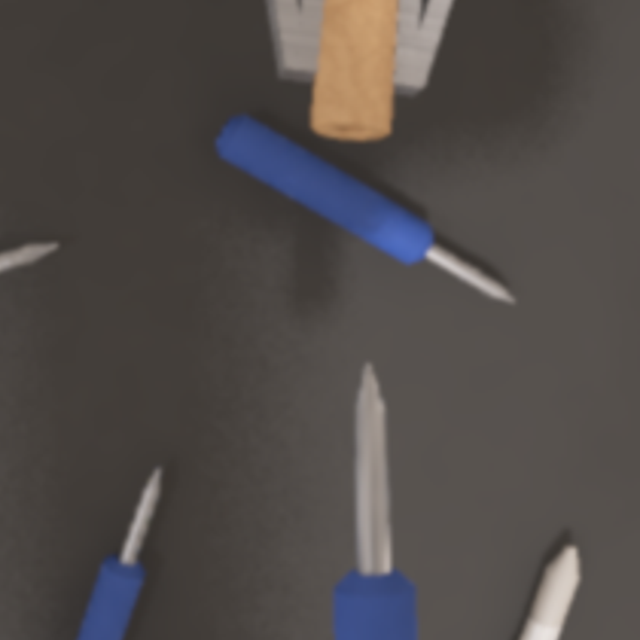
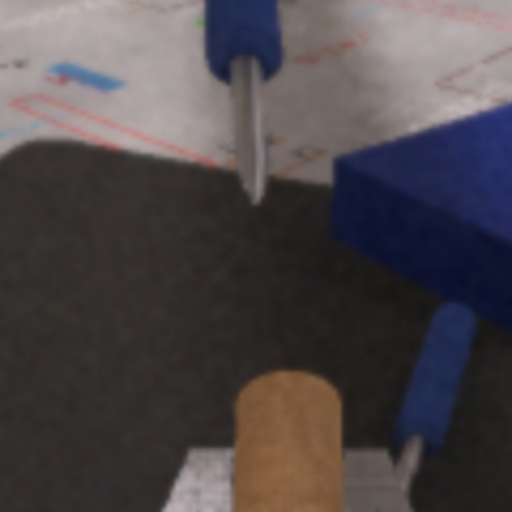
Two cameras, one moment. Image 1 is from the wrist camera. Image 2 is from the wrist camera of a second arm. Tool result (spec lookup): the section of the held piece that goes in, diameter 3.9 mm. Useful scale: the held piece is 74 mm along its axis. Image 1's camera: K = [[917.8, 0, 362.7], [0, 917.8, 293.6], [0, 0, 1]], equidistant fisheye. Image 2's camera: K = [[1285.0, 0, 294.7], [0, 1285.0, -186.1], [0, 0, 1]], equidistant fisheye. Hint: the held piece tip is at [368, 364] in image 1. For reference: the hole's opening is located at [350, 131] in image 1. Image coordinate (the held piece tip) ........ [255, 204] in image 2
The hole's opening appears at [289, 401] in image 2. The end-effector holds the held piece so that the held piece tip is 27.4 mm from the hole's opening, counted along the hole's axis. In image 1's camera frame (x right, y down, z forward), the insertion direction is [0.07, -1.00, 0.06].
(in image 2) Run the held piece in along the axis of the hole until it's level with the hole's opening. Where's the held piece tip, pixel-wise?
[247, 392]

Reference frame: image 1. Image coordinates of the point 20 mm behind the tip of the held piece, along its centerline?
[373, 535]

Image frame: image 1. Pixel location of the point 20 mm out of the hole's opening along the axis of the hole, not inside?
[338, 298]

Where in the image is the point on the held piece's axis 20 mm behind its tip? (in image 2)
[247, 89]

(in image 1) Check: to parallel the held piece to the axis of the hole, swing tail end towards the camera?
no

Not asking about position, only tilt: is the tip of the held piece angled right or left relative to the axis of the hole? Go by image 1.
left

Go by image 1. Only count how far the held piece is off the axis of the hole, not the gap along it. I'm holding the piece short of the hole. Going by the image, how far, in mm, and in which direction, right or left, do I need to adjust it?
4 mm, left

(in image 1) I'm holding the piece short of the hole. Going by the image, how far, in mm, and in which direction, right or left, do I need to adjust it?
4 mm, left

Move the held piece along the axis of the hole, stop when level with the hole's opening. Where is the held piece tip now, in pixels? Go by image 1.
[383, 132]

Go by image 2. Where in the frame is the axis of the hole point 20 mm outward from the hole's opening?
[290, 258]

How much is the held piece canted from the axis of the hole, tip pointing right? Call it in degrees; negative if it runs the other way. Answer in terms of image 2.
+5

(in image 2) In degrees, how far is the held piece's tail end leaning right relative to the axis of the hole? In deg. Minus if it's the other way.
-5

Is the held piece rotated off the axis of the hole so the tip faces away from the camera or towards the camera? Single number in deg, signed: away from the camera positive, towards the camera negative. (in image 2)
+4

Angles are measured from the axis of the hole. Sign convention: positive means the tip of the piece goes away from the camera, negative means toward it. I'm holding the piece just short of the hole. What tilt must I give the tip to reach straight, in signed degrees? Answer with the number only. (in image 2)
-4
